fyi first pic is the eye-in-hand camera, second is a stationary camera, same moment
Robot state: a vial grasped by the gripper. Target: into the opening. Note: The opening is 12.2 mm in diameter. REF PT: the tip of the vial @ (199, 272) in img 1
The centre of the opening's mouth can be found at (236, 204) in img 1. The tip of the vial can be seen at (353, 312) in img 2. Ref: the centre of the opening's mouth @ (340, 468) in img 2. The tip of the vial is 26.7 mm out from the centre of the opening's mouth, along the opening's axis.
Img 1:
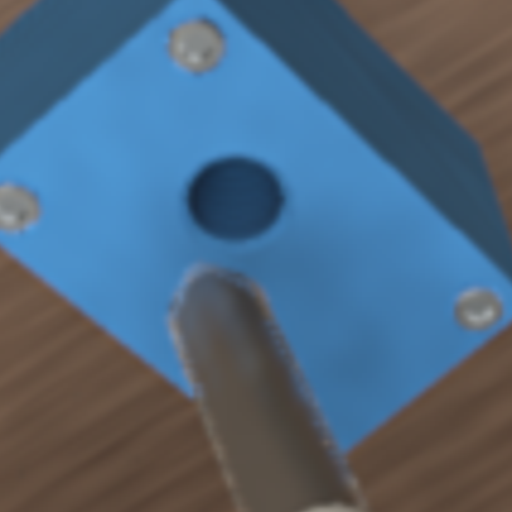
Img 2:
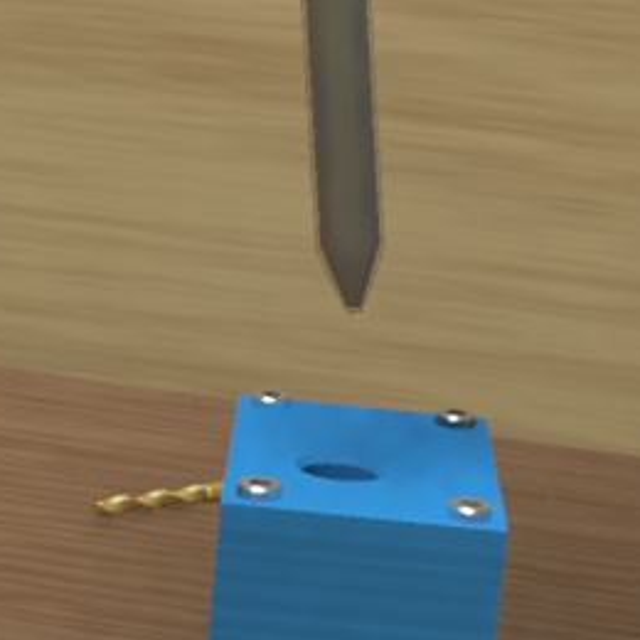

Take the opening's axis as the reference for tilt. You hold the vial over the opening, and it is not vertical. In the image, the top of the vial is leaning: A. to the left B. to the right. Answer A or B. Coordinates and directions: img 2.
A
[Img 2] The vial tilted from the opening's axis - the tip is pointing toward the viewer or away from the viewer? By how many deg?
Toward, 7°
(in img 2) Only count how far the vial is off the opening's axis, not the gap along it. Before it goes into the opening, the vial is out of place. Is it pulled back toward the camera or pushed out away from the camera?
Pulled back
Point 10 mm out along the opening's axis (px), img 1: (238, 242)
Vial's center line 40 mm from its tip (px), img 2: (338, 48)
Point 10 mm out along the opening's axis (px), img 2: (346, 406)
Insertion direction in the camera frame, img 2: [-0.09, 0.98, 0.20]
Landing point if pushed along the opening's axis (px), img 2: (336, 481)
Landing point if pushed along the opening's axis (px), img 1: (197, 164)
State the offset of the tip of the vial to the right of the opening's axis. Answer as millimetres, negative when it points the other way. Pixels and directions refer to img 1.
-4.6
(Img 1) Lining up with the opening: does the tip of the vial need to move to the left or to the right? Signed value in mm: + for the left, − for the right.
-4.6
